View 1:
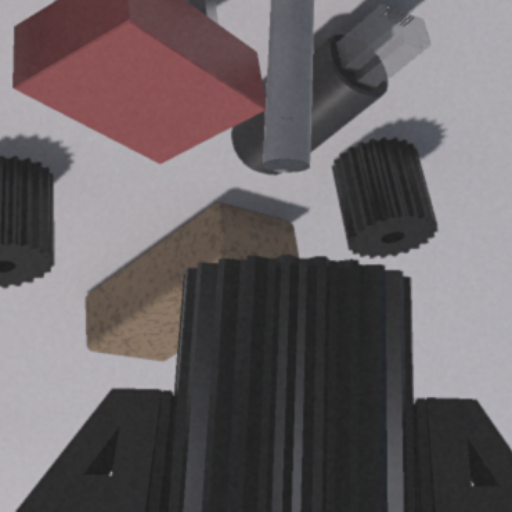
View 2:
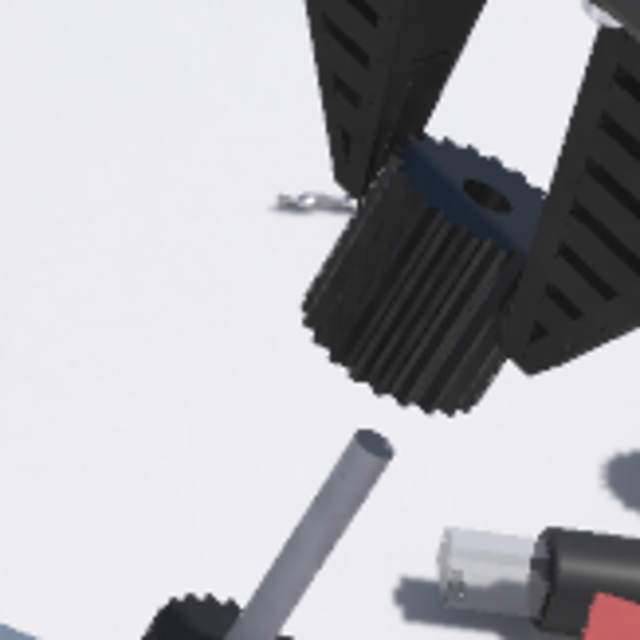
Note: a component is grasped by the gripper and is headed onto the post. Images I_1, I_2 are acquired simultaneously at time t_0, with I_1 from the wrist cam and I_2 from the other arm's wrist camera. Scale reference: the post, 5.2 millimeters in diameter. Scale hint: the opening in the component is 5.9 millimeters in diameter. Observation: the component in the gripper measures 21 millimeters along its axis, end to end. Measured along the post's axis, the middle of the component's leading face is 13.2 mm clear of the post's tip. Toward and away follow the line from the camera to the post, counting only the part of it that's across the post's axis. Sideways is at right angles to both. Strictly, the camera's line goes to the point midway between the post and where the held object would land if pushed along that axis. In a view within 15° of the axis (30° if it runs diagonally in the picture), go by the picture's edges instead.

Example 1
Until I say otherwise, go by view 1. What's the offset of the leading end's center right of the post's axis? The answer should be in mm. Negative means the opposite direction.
2
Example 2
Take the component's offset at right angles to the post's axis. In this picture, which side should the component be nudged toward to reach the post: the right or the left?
It should be nudged toward the left.
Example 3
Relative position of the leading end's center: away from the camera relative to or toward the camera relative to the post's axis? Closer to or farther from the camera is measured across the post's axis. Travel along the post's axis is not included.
toward
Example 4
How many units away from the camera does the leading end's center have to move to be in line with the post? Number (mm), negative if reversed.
5
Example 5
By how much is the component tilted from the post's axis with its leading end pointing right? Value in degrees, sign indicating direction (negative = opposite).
0
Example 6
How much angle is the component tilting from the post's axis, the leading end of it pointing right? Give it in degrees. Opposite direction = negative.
0
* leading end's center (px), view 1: [297, 279]
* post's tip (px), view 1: [286, 165]
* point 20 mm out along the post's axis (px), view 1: [279, 359]
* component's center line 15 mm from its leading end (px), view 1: [292, 446]
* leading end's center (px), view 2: [390, 349]
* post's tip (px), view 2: [375, 443]
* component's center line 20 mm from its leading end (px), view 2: [480, 206]
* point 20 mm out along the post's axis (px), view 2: [461, 309]
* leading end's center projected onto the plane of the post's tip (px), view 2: [335, 437]
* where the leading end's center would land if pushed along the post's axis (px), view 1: [301, 150]
